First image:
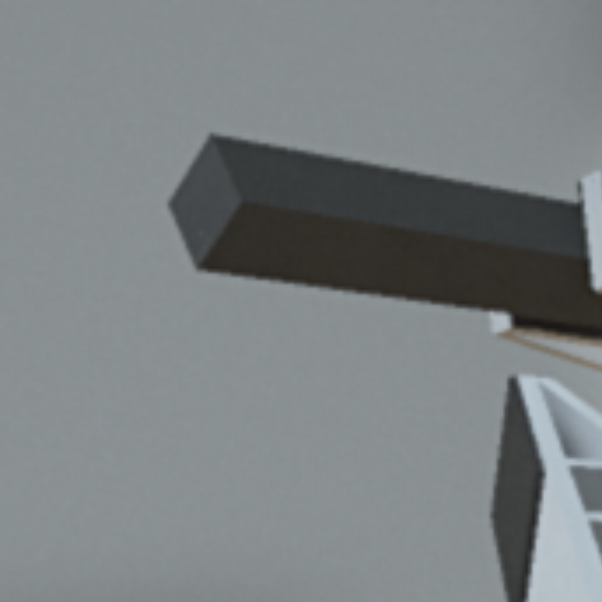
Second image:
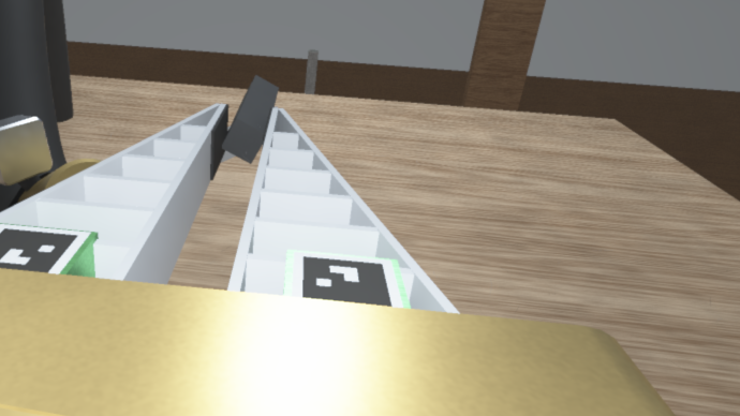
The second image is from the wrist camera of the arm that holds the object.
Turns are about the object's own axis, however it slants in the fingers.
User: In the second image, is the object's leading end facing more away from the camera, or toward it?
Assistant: away
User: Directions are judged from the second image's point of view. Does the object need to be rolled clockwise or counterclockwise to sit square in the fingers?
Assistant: counterclockwise
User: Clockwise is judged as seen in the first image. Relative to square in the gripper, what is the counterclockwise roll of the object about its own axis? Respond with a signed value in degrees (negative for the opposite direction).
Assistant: +25
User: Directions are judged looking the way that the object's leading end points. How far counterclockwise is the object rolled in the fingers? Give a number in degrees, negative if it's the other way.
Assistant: -25
